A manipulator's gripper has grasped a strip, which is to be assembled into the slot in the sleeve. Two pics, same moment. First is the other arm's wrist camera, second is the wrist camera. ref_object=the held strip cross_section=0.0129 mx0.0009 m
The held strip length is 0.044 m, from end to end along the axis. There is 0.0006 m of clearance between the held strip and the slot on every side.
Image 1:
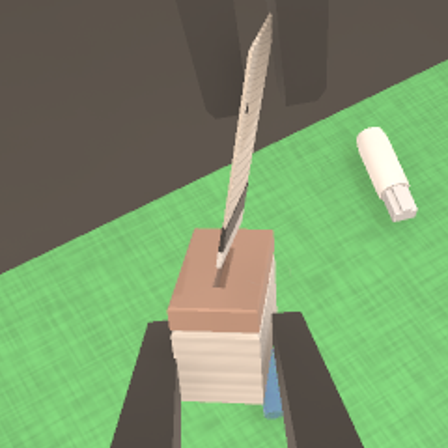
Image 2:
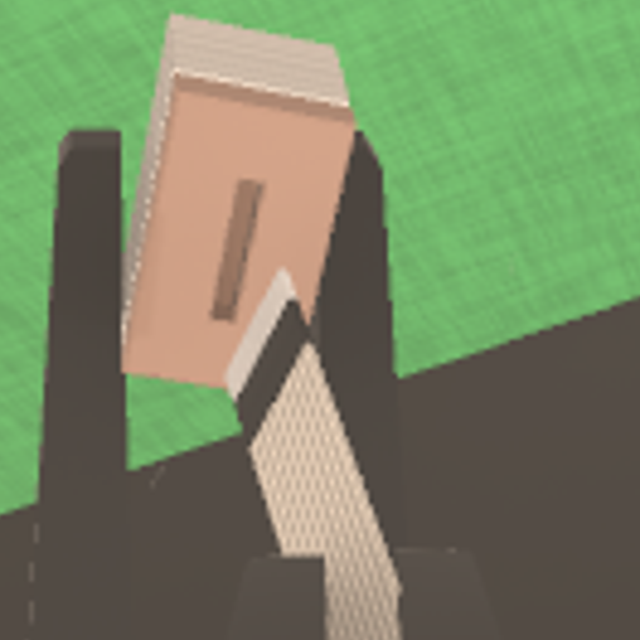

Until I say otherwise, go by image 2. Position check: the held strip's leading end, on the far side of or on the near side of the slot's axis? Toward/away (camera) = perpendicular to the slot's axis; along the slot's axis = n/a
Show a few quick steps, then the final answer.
Image 2: tip at (255, 323), slot at (236, 253)
Image 1: tip at (229, 243), slot at (223, 265)
Let g be the gap along the axis, d the offset away from image 2's camera, and s the offset to the right in image 2
s ≈ 0.9 mm
In image 2 it looks 6.5 mm out along the axis: 0.41 g + 0.91 d - 0.01 s = 6.5
In image 1 it looks 4.0 mm out along the axis: 0.84 g - 0.54 d + 0.07 s = 4.0
Solving: g = 7.2 mm, d = 3.9 mm
=> far side

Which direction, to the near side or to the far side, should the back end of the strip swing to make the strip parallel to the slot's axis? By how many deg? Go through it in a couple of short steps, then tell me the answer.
If it were straight, the strip would be seen about 26° from end-on
It's seen about 43° from end-on
Its back end leans 43 - 26 = 17° to the far side, so its tip points to the near side
=> near side, 17°

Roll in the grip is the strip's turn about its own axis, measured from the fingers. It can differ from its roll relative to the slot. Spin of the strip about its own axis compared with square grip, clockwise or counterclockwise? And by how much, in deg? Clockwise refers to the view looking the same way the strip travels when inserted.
clockwise, 27°

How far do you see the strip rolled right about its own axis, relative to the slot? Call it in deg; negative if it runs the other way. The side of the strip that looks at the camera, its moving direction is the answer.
9

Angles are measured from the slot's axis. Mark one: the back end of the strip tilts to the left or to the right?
right

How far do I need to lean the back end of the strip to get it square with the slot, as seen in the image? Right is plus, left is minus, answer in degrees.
-8°
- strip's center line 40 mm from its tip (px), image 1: (259, 51)
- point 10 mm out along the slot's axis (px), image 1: (219, 220)
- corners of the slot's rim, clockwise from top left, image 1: (223, 246), (234, 246), (223, 287), (212, 286)
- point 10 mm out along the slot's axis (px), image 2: (242, 299)
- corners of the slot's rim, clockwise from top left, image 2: (239, 181), (263, 185), (232, 323), (210, 319)
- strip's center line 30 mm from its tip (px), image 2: (335, 562)
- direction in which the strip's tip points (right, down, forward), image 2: [-0.28, -0.71, 0.65]
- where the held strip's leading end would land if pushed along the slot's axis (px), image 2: (250, 290)
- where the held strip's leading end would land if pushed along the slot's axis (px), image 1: (231, 276)

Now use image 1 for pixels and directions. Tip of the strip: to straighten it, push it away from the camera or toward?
Toward

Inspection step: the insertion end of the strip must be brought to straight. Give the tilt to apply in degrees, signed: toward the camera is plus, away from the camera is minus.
15°

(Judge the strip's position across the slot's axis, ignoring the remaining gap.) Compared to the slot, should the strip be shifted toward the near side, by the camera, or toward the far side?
Toward the far side, 3.8 mm.
